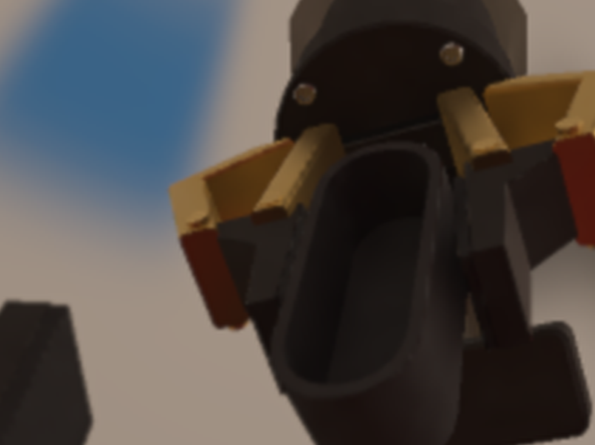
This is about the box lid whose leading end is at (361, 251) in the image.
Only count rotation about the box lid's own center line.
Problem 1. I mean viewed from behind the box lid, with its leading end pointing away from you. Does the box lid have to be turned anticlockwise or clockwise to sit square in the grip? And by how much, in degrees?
10 degrees clockwise
